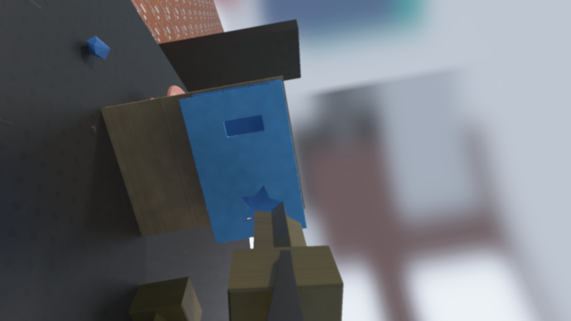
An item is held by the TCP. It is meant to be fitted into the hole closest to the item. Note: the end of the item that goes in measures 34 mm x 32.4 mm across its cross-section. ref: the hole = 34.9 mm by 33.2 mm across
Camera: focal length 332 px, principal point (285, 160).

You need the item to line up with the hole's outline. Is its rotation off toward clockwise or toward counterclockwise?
It's off toward clockwise.
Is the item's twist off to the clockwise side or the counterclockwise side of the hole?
clockwise
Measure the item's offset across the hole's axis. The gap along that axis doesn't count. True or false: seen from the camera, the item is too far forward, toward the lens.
True
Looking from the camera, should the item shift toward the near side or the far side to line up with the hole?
Far side
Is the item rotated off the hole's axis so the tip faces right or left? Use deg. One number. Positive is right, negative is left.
-2
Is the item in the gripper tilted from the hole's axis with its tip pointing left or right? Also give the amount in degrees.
left, 2°
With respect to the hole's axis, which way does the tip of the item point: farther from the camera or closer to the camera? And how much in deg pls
farther, 1°
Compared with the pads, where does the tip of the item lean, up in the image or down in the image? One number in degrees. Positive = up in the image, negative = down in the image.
-2
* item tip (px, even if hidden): (275, 223)
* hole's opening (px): (260, 205)
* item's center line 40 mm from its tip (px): (278, 252)
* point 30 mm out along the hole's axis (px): (259, 222)
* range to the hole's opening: 27.5 cm
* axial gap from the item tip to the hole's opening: 0.037 m
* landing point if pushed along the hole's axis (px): (275, 202)
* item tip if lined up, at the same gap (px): (258, 227)
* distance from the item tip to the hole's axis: 0.012 m
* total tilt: 2°
